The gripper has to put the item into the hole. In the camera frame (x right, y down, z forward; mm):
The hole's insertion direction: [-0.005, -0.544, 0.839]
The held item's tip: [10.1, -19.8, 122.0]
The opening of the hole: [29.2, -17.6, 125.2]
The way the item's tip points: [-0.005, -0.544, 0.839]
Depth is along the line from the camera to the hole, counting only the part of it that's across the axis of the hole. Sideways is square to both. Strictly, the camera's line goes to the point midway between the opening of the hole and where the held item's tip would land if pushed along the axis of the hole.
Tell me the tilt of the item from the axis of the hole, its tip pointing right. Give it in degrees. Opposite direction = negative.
0

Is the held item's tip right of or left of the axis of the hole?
Left

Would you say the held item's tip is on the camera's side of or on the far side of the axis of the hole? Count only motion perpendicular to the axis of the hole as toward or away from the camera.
Camera's side
